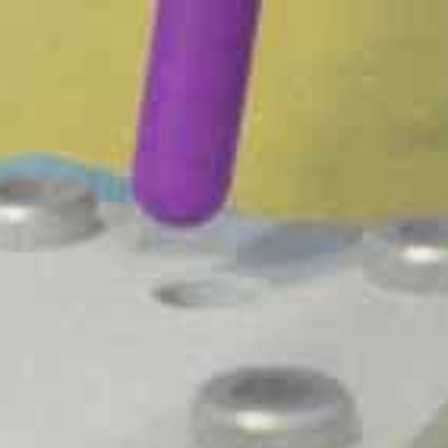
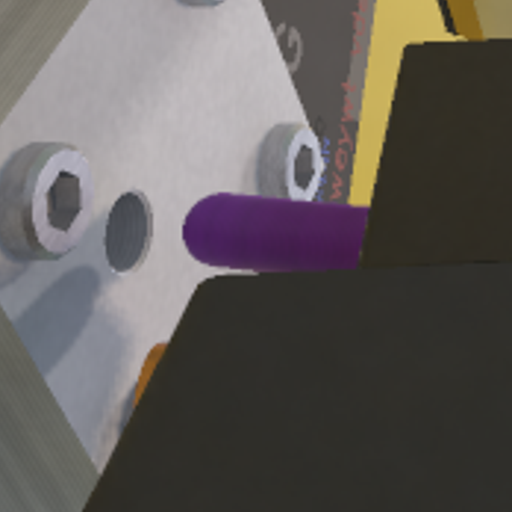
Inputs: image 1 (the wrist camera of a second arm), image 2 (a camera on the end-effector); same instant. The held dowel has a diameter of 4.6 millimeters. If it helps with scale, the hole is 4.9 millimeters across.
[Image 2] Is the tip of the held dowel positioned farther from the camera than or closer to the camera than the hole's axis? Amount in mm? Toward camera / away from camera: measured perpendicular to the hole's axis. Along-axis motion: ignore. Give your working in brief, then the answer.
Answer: Image 2: leading end at (193, 226), hole at (129, 232)
Image 1: leading end at (173, 227), hole at (209, 290)
Let g be the gap along the axis, d the offset away from image 2's camera, and s the offset downward in image 2
s ≈ -0.4 mm
In image 2 it looks 3.8 mm out along the axis: 0.85 g + 0.52 d = 3.8
In image 1 it looks -1.6 mm across the axis (right is positive): -0.93 d - 0.36 s = -1.6
Solving: g = 3.3 mm, d = 1.9 mm
Answer: Farther, 1.9 mm

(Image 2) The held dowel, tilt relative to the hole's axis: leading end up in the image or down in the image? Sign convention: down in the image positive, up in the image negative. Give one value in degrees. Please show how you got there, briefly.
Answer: Leading end at (193, 226)
10 mm back along its center line: (317, 240)
If it were straight, that would be at (336, 228)
The difference has a component of 12.0 px down in the image
At about 16.53 px/mm, that's 12.0 / 16.53 = 0.7 mm
Its rear end leans asin(0.7 / 10) = 4° that way, so its leading end points up in the image
Answer: -4

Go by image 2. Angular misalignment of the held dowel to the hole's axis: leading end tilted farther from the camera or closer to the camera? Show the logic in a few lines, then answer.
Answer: If it were straight, the held dowel would be seen about 60° from end-on
It's seen about 48° from end-on
Its rear end leans 60 - 48 = 12° closer to the camera, so its leading end points farther from the camera
Answer: Farther
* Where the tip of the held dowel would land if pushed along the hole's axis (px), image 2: (146, 225)
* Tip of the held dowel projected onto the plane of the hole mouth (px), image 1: (174, 298)

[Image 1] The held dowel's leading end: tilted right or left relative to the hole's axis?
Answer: Left
